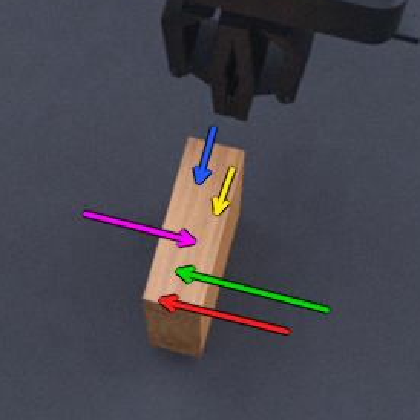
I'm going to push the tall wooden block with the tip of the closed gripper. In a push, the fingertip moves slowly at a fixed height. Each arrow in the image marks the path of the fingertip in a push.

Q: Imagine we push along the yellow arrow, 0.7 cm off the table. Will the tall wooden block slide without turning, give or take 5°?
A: Yes.
